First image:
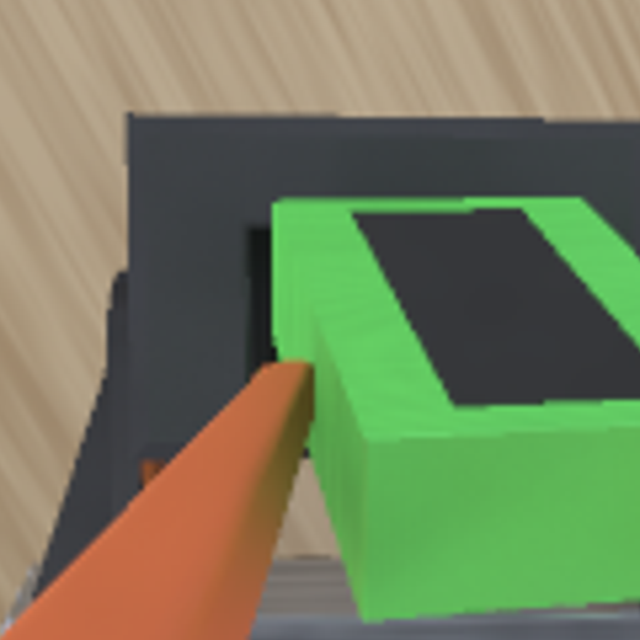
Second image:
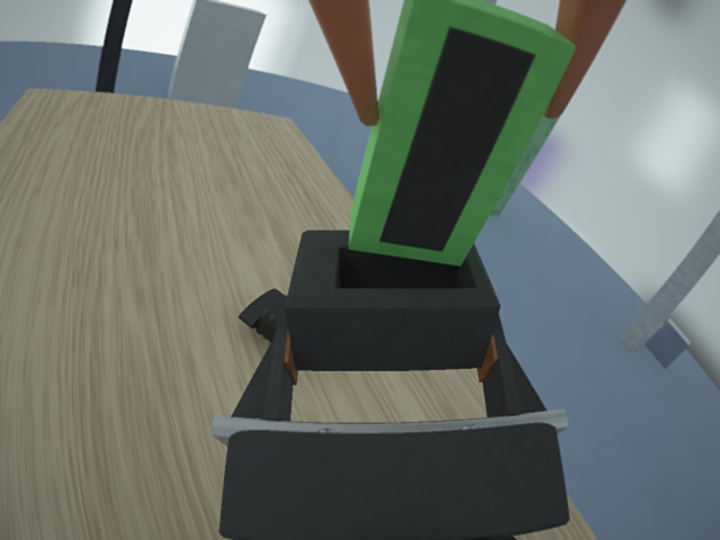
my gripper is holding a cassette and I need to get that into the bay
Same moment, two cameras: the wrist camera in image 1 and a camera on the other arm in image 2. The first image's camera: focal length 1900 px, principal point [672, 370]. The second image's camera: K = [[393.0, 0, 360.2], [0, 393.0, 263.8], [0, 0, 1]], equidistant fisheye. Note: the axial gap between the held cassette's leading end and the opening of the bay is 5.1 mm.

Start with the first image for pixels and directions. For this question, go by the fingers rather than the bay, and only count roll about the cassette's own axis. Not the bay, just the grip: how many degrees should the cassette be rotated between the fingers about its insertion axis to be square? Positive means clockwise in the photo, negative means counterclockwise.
-3°

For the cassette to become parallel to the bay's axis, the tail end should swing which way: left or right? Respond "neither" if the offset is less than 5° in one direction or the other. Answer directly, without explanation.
left

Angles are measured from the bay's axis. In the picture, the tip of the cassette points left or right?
left

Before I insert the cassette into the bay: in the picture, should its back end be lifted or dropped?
Lifted

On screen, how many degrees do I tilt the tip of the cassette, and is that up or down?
15°, down

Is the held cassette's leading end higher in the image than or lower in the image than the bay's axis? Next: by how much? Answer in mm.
higher, 6.2 mm

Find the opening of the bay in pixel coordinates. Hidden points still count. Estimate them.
[425, 319]

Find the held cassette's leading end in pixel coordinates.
[427, 265]

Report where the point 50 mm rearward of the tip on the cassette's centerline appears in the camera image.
[526, 426]

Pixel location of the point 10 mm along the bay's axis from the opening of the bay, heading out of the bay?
[422, 324]

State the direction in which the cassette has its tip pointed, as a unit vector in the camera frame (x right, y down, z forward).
[-0.29, -0.33, 0.90]

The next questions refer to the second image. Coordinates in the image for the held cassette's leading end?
[404, 239]

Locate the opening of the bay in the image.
[404, 265]

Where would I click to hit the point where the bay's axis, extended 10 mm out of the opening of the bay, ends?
[406, 236]

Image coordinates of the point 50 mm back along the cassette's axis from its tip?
[463, 88]

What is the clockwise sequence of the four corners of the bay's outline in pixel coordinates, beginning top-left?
[339, 246], [461, 246], [476, 286], [335, 287]

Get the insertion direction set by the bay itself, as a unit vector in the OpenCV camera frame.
[0.00, 0.82, 0.58]

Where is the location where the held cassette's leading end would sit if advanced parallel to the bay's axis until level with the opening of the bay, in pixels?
[403, 253]

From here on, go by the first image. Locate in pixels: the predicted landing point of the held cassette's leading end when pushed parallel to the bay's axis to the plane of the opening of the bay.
[428, 264]

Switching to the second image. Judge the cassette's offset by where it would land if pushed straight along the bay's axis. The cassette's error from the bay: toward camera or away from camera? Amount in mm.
Away from camera, 6.2 mm.

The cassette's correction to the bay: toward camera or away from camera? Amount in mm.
Toward camera, 6.2 mm.
